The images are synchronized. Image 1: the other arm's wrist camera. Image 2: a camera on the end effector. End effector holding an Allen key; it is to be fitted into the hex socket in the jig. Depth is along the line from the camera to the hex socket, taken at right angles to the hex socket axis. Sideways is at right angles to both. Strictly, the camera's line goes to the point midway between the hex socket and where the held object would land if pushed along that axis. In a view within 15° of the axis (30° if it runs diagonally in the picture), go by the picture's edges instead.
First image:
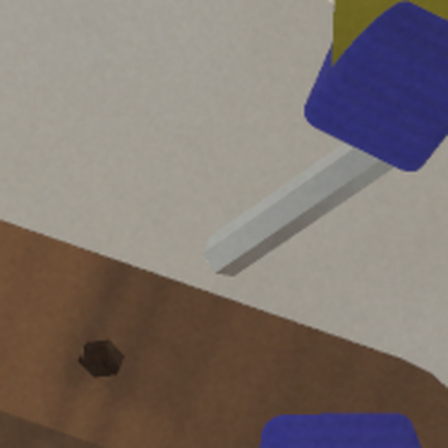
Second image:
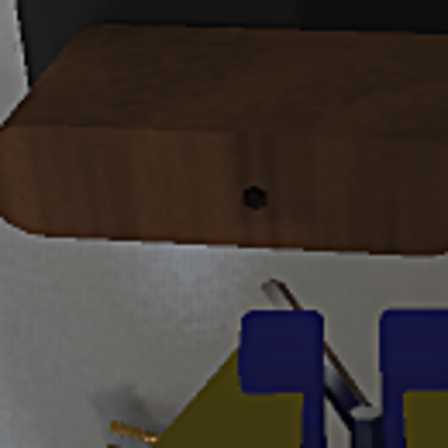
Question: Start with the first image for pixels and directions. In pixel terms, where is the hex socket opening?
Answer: [101, 358]
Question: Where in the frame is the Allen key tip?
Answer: [219, 258]
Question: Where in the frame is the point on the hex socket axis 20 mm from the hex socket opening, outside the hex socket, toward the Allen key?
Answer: [137, 209]
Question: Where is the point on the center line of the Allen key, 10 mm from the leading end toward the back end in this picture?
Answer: [314, 192]
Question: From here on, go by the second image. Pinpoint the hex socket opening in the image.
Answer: [255, 198]
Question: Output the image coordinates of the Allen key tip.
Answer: [271, 290]
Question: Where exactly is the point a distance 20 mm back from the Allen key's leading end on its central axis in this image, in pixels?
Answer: [320, 360]
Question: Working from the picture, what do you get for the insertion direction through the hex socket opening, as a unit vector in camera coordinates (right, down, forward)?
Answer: [0.18, -0.55, 0.82]
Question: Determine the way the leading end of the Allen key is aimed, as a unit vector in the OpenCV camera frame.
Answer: [-0.28, -0.40, 0.87]
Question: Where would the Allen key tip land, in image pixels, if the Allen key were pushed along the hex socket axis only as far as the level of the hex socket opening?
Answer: [306, 209]
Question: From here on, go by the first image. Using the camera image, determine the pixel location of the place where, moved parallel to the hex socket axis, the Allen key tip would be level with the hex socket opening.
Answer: [178, 400]
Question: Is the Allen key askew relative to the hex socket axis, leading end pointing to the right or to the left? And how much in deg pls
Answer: 28° left
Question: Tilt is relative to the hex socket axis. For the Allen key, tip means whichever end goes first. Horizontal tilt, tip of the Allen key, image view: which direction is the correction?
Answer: Right
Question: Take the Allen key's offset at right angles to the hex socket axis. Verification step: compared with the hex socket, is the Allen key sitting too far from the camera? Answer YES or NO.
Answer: NO
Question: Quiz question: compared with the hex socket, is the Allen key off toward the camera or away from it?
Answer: Toward it
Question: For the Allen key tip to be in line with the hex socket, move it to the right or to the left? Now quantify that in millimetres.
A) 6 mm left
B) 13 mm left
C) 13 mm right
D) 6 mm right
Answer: A
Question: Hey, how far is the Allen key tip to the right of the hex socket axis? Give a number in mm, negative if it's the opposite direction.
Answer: 6
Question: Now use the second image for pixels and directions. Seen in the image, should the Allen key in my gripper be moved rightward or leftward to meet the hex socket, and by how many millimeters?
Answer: Leftward, 6 mm
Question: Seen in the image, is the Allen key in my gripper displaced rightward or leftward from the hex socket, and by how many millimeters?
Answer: Rightward, 6 mm
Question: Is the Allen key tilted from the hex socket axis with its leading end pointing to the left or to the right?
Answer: Left
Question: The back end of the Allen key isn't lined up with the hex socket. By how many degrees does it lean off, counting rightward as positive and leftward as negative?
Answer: +21°
